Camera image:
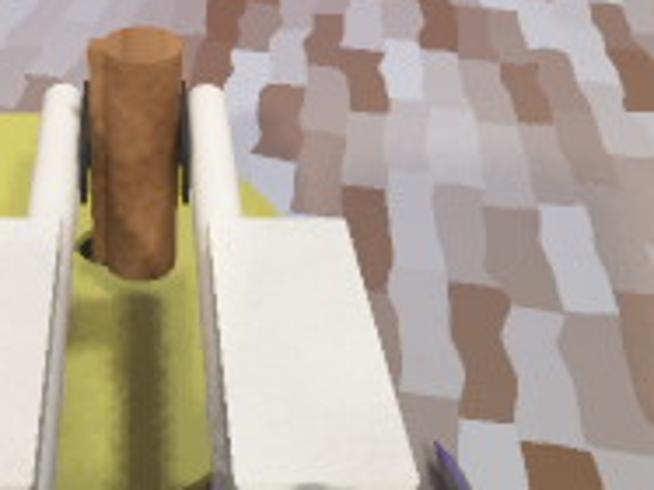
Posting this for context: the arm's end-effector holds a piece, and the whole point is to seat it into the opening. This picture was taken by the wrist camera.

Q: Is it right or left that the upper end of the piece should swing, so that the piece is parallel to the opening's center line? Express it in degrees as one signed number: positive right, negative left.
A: 0
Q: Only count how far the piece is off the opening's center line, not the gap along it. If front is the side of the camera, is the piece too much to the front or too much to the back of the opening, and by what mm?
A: Too much to the front, 20.6 mm.
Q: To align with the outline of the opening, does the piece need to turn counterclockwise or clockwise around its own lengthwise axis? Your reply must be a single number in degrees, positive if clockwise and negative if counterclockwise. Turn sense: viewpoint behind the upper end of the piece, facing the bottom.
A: 0
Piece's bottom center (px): (140, 258)
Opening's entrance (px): (110, 244)
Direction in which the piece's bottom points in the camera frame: [-0.01, 0.85, 0.52]
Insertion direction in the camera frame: [-0.01, 0.85, 0.52]
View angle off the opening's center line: 52 degrees
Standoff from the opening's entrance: 13.2 mm
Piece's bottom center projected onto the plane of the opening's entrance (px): (139, 319)
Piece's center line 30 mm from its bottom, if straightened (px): (141, 101)
